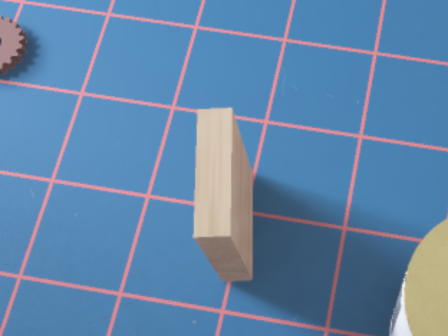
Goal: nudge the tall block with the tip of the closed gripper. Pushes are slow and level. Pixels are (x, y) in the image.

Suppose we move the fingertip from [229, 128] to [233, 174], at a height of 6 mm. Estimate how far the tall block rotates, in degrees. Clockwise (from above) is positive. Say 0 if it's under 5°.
0
